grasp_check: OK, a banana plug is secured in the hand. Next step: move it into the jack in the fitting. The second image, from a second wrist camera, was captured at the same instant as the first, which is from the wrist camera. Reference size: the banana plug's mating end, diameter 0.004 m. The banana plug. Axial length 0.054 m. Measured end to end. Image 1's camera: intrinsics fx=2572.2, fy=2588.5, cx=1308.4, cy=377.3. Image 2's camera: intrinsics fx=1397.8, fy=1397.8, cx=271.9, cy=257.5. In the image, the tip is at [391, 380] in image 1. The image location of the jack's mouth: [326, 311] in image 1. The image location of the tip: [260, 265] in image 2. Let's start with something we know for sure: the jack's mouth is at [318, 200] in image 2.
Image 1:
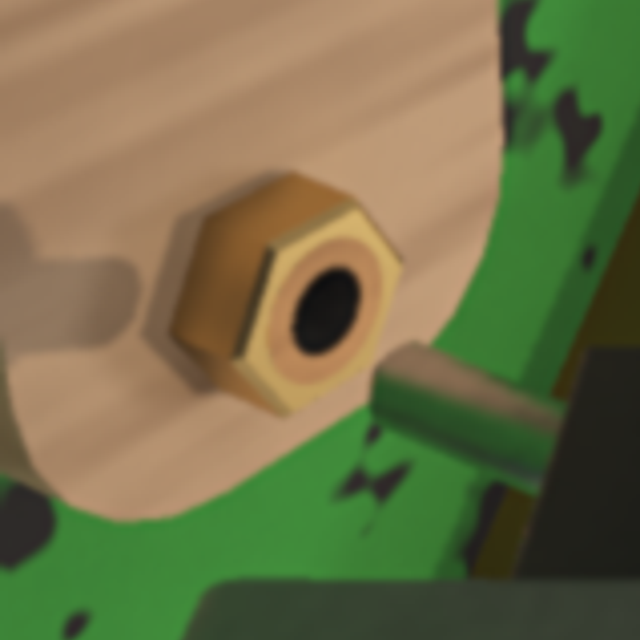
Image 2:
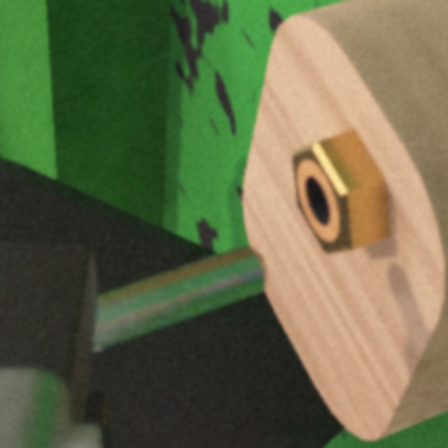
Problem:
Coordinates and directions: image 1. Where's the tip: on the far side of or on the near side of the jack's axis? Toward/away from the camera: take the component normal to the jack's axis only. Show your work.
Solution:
Image 1: tip at [391, 380], jack at [326, 311]
Image 2: tip at [260, 265], jack at [318, 200]
Let g be the gap along the axis, d the offset away from image 1's camera, and s the offset downward in image 1
s ≈ 1.7 mm
In image 1 it looks 3.6 mm out along the axis: 0.8 g + 0.6 d - 0.01 s = 3.6
In image 2 it looks 3.4 mm across the axis (down is positive): -0.97 d + 0.25 s = 3.4
Solving: g = 6.8 mm, d = -3.1 mm
Answer: Near side
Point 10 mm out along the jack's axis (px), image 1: [504, 386]
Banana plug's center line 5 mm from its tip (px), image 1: [484, 420]
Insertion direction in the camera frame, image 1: [-0.89, -0.34, 0.30]
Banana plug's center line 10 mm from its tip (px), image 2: [144, 306]
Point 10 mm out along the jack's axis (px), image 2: [207, 238]
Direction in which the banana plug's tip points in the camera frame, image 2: [0.89, -0.31, 0.34]
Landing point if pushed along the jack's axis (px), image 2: [335, 239]
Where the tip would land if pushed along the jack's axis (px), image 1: [267, 327]
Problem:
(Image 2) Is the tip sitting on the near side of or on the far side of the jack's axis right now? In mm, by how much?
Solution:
Near side, 0.8 mm
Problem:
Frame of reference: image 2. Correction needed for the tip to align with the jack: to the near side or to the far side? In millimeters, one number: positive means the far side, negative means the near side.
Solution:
0.8
